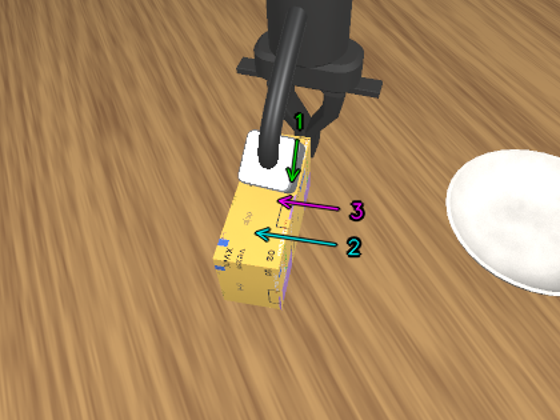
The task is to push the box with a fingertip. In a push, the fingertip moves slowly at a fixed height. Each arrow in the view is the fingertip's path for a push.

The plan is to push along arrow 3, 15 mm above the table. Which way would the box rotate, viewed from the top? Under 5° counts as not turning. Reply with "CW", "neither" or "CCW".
CCW
